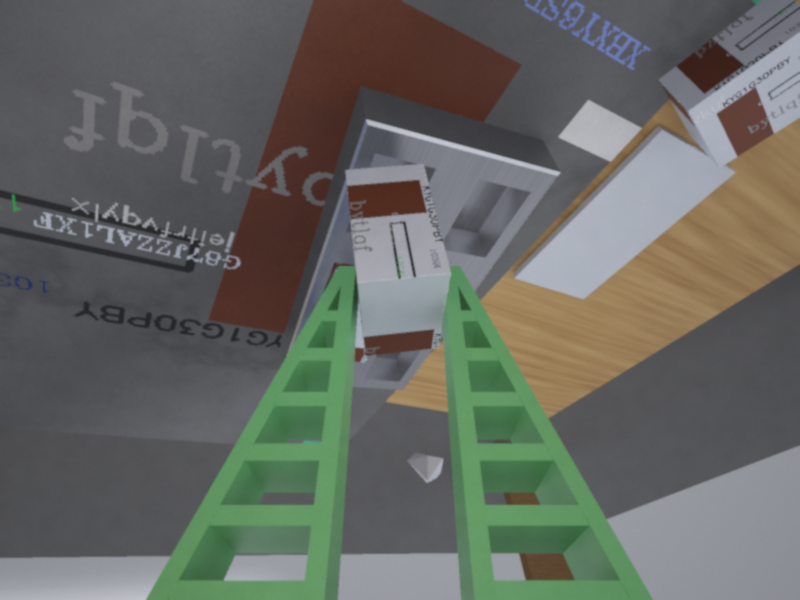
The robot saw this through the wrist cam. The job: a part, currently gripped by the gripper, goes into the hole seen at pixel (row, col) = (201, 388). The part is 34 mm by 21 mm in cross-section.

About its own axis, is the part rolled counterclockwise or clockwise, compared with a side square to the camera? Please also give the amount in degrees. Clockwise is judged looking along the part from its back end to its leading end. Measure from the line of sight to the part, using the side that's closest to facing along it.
Clockwise, 6 deg
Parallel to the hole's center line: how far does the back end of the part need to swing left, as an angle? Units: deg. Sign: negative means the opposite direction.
0
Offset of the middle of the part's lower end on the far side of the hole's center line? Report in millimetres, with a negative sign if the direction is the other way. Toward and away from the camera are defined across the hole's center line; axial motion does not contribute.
-15.6
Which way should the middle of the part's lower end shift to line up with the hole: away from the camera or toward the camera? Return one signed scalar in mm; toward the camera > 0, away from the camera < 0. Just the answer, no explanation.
-15.6
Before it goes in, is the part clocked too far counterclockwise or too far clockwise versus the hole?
counterclockwise
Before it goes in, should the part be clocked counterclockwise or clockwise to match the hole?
clockwise
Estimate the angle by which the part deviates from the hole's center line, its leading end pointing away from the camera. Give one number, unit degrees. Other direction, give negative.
-4
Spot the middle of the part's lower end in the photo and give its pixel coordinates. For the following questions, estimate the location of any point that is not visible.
[385, 212]
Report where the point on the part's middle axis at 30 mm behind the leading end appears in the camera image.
[399, 294]
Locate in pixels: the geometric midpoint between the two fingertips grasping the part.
[399, 281]
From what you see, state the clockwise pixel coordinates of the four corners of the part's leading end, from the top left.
[345, 169], [423, 163], [417, 247], [353, 253]
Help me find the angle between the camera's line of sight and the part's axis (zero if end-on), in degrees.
45 deg
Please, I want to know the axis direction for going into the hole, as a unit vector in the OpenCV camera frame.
[-0.12, -0.77, 0.62]
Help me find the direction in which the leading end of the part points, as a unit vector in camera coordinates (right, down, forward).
[-0.13, -0.81, 0.57]
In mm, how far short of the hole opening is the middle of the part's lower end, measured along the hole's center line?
23.4 mm
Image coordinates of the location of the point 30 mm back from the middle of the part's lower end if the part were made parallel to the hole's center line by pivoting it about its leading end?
[397, 289]
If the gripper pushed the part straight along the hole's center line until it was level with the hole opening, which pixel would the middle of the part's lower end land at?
[377, 165]
